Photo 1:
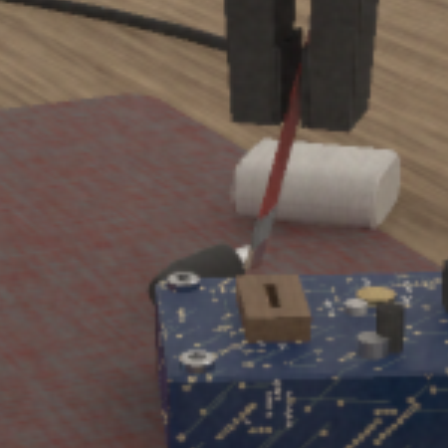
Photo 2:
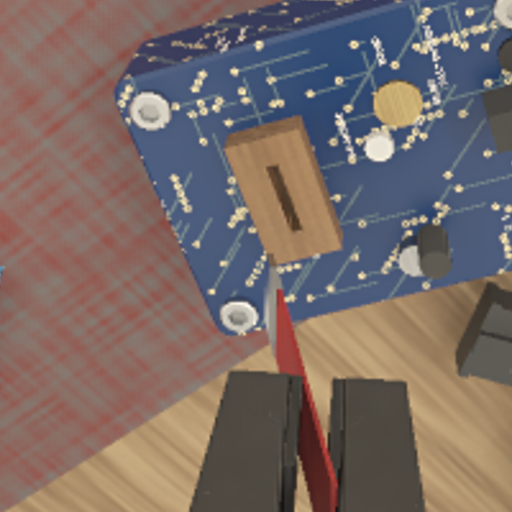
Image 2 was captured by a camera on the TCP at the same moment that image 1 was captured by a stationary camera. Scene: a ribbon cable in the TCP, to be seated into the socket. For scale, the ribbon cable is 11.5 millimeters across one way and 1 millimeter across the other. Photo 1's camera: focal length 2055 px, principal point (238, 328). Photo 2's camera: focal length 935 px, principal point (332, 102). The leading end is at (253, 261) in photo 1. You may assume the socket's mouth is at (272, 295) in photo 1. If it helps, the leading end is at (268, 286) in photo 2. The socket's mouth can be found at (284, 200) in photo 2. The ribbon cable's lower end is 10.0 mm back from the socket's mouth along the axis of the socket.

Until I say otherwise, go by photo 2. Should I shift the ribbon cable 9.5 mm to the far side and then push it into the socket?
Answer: No. That move goes the wrong way. Swing the ribbon cable's rear end 13° left and 6° to the far side, pivoting on its leading end. Roll it 21° counterclockwise, as seen from its rear end. Shift the ribbon cable 9.5 mm to the near side. Then slide it straight in.
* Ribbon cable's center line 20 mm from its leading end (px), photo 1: (280, 161)
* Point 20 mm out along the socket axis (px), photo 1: (273, 196)
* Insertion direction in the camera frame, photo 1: [0.00, 0.93, 0.37]
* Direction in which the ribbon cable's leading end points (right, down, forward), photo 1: [-0.24, 0.91, 0.35]
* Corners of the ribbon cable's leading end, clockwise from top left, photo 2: (266, 253), (273, 253), (271, 318), (264, 319)
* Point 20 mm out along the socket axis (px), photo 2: (273, 274)
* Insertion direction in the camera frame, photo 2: [0.03, -0.42, 0.91]
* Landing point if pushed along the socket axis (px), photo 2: (274, 249)
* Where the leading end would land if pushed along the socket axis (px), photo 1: (253, 312)
